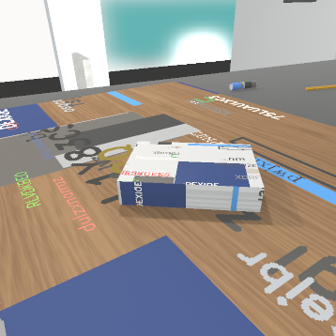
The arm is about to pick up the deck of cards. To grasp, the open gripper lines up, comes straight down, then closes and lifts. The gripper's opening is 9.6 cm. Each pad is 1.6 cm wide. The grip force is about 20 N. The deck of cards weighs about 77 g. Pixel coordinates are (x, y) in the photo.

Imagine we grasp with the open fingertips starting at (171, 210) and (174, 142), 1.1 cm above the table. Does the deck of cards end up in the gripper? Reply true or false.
true
